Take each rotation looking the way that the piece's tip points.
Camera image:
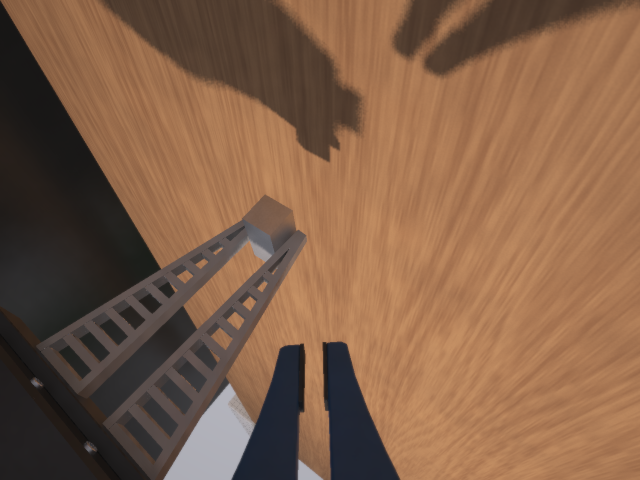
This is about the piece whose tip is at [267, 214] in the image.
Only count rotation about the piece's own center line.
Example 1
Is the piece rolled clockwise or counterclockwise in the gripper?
clockwise
